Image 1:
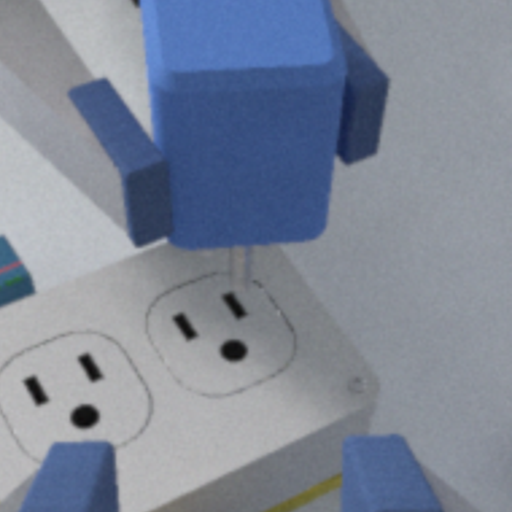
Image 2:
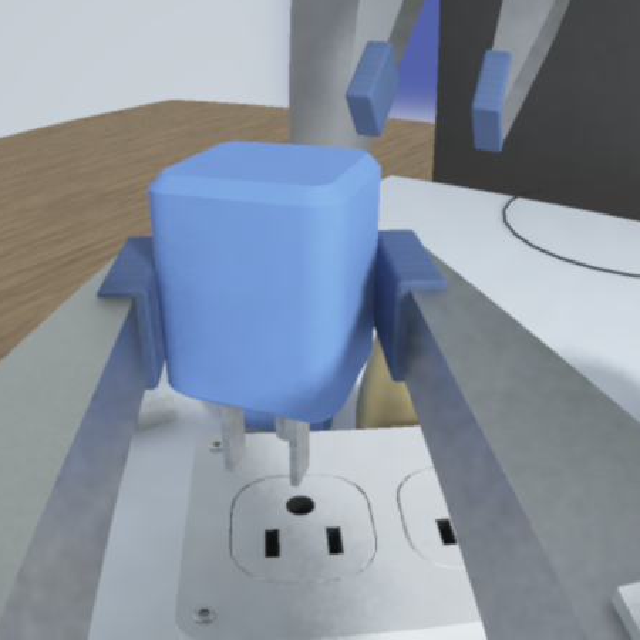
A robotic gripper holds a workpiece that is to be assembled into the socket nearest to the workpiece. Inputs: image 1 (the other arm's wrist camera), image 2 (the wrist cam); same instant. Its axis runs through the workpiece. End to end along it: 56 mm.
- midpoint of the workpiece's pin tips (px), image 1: (238, 262)
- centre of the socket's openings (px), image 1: (221, 332)
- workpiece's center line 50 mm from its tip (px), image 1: (240, 47)
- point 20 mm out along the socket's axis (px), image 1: (220, 271)
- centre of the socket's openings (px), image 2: (302, 524)
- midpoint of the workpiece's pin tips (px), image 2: (277, 453)
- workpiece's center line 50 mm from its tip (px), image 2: (270, 196)
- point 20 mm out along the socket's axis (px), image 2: (301, 451)
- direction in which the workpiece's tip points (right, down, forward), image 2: [0.00, 0.91, 0.40]
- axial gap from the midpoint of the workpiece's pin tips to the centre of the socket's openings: 20 mm
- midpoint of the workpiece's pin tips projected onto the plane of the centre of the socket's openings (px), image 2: (280, 526)
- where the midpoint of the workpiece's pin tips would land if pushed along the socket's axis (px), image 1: (237, 323)
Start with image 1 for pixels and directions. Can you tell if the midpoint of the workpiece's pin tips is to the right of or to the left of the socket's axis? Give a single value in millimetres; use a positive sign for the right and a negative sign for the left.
4
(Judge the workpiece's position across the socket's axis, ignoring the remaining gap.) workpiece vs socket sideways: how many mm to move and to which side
4 mm, left
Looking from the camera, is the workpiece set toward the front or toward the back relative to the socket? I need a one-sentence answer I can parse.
It is set toward the back.
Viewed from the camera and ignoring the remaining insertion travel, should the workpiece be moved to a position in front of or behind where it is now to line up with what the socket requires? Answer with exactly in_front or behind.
in_front
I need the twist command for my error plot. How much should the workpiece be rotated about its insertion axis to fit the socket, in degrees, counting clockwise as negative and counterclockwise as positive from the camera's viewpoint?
22°
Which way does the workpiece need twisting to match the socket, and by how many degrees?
Counterclockwise, 22°
